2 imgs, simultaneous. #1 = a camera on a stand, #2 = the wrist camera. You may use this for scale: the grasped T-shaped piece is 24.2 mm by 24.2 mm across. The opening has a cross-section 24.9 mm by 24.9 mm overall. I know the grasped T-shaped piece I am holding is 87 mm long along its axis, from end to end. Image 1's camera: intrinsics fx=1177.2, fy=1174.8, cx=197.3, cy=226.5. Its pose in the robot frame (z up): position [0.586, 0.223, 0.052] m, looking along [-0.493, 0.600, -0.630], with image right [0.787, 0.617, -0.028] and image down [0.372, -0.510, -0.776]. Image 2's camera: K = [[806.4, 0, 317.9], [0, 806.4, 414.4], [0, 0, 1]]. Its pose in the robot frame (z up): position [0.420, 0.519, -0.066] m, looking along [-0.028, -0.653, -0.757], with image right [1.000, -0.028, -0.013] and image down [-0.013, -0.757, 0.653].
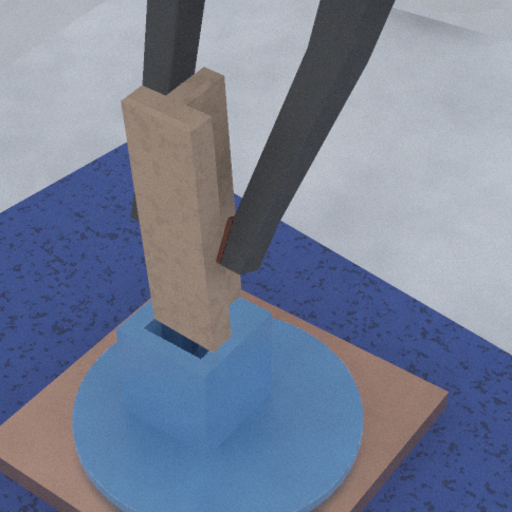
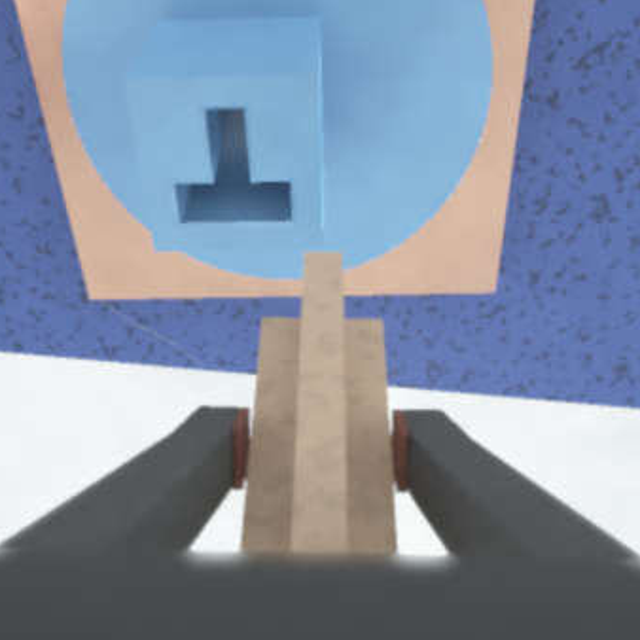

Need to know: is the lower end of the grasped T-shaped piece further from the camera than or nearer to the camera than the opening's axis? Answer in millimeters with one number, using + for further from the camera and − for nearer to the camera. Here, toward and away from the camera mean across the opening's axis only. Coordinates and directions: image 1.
-24.6
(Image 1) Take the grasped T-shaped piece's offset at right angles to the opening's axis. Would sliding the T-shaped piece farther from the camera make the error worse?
No
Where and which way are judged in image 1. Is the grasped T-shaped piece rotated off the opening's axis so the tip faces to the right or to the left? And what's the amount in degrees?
Right, 3 degrees
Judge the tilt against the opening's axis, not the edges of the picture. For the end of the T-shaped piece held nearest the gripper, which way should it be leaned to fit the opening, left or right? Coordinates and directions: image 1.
right
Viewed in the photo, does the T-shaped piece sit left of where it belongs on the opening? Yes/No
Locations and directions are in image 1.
No
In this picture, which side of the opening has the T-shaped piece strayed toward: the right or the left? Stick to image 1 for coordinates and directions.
It has strayed toward the right.
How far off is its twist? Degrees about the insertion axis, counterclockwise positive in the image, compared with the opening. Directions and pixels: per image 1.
-2
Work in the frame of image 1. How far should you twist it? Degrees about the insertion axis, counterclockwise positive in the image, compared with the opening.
+2
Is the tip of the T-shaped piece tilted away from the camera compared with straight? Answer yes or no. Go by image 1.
yes
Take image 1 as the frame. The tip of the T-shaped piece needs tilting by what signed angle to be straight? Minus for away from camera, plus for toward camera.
+4°
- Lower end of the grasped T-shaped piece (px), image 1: [208, 314]
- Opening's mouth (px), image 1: [194, 320]
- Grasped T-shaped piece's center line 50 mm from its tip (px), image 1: [196, 195]
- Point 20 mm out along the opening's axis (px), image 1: [192, 277]
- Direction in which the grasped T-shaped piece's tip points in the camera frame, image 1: [0.08, 0.73, 0.68]
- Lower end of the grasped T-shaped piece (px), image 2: [322, 300]
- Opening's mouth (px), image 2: [230, 170]
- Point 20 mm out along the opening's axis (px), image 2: [220, 214]
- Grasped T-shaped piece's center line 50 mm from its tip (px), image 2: [319, 497]
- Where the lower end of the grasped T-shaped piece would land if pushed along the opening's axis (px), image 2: [323, 236]
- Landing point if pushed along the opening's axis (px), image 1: [210, 372]
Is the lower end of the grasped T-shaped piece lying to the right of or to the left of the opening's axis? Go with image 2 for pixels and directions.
Right
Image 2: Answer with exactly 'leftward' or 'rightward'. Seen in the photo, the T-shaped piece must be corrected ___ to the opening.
leftward
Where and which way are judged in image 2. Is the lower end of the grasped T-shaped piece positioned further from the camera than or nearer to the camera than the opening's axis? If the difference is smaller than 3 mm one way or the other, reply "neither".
Further
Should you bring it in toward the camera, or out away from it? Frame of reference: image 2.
In toward the camera
